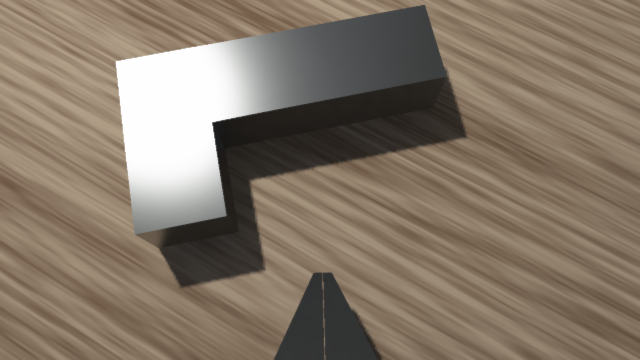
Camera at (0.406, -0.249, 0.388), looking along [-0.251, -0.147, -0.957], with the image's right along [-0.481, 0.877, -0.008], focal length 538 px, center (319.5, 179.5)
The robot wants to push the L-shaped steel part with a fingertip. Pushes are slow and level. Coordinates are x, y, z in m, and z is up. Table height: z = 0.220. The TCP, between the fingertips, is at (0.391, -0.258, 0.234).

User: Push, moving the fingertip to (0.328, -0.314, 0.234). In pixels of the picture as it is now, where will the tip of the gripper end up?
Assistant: (266, 25)

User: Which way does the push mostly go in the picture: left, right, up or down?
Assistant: up

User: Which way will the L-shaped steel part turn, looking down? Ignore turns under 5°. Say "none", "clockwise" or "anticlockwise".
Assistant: anticlockwise
